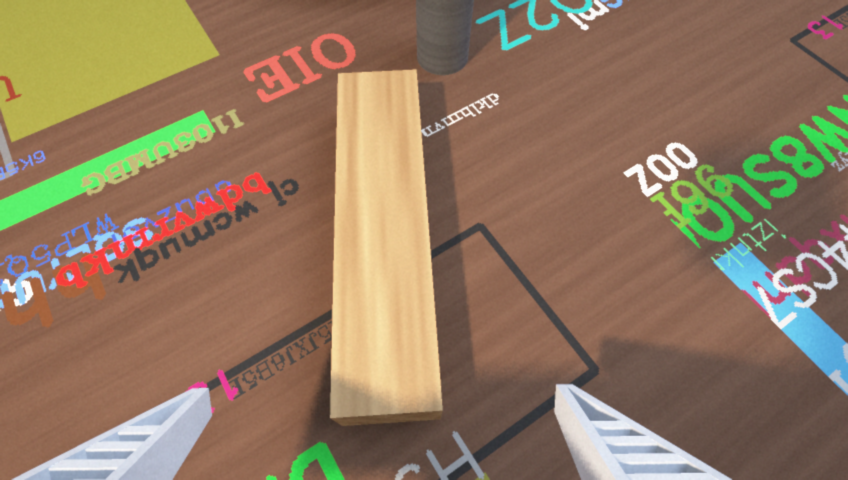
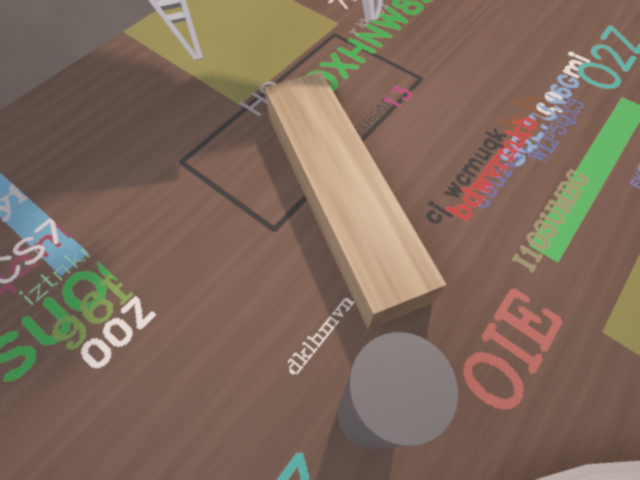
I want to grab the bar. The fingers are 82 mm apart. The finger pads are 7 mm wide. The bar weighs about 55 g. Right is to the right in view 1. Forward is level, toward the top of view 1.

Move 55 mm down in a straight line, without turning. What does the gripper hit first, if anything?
The table
